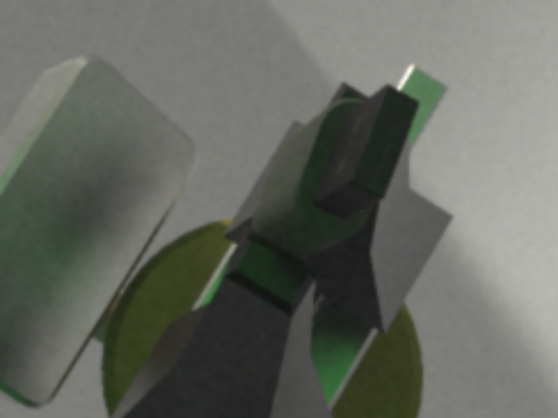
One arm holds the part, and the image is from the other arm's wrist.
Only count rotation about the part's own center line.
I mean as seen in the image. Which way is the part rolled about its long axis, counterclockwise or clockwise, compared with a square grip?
counterclockwise
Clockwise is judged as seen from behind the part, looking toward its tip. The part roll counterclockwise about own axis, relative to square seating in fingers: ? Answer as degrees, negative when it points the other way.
-11
